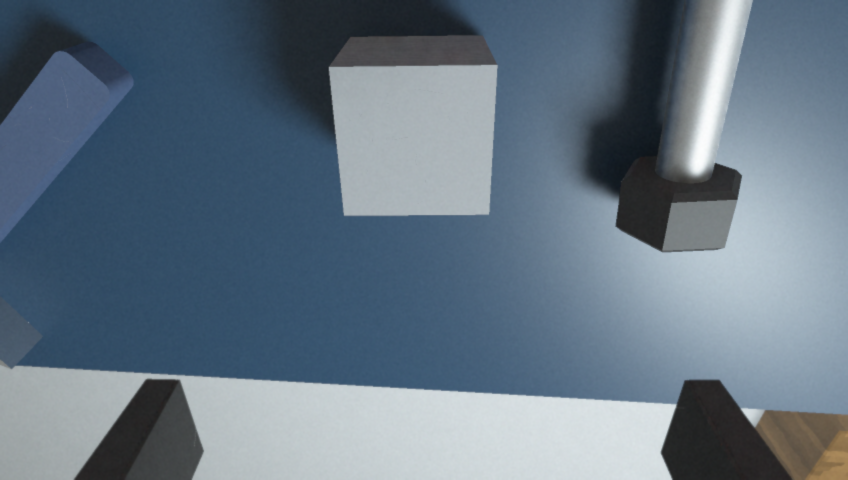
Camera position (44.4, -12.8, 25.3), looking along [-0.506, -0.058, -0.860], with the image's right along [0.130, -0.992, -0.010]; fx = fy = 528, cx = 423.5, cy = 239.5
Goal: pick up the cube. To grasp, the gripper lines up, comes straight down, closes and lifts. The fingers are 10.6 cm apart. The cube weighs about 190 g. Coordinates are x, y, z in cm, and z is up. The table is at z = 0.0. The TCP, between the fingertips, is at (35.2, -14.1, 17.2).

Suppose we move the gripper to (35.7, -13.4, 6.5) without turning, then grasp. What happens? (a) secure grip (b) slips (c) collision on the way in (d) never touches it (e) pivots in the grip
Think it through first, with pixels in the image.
Open fingertips: (280, 186) and (551, 185)
Their height above the table: 6.5 cm
Way in: clear.
Between the pads: nothing. They close 0.5 cm short of it.
Answer: d
